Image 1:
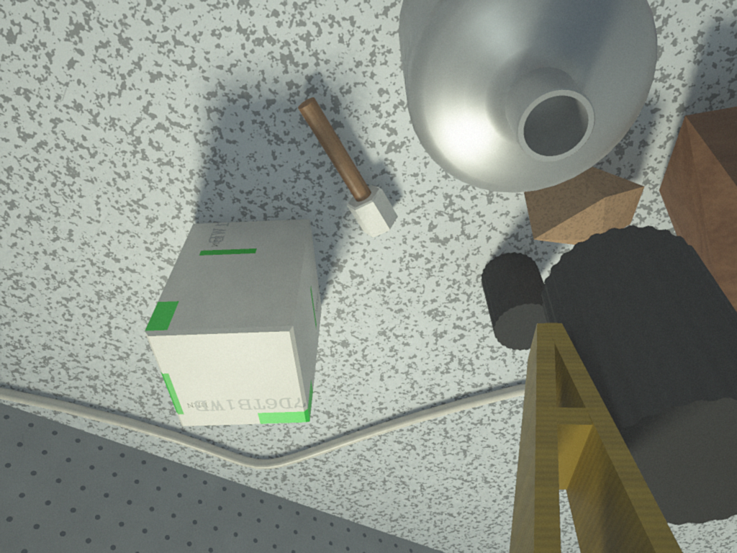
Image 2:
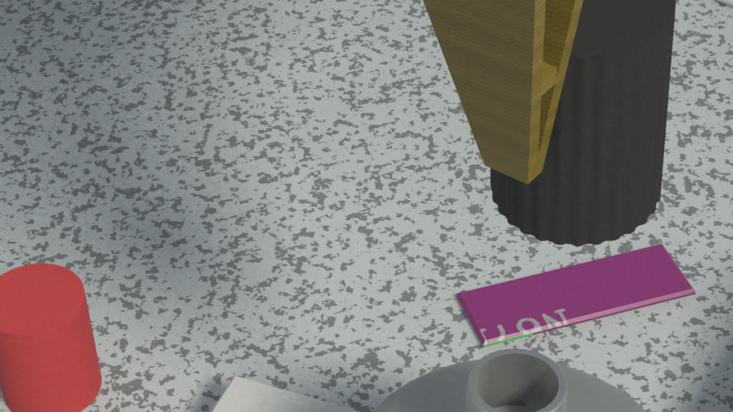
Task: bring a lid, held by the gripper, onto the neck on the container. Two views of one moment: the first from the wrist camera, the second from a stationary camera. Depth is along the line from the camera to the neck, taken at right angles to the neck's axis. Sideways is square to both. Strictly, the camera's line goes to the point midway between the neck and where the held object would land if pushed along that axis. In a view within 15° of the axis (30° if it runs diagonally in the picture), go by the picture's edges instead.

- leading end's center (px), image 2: [575, 186]
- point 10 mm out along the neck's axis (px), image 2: [519, 330]
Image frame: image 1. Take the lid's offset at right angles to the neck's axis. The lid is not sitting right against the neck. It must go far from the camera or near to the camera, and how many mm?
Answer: Near to the camera, by 5.4 mm.
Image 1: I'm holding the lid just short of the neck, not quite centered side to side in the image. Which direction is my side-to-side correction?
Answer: Rightward.
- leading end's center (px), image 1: [619, 289]
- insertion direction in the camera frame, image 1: [0.00, -0.61, 0.79]
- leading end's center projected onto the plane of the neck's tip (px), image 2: [559, 402]
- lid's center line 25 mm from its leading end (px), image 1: [691, 449]
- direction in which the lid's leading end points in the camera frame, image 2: [0.07, 0.73, 0.68]
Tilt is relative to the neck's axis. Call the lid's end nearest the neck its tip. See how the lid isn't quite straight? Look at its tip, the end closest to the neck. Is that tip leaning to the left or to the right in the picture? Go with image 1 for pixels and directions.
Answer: Right
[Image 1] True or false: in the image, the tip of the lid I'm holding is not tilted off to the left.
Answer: True
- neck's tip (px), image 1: [555, 126]
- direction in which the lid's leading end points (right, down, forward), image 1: [0.06, -0.61, 0.79]
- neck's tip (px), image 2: [517, 383]
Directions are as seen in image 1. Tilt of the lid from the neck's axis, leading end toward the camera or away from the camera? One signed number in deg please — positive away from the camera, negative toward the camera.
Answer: 2
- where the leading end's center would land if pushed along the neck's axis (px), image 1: [550, 161]
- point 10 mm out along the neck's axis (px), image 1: [571, 151]
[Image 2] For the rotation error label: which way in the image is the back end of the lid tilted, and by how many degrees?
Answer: Left, 2°
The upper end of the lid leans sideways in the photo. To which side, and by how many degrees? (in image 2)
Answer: Left, 2°
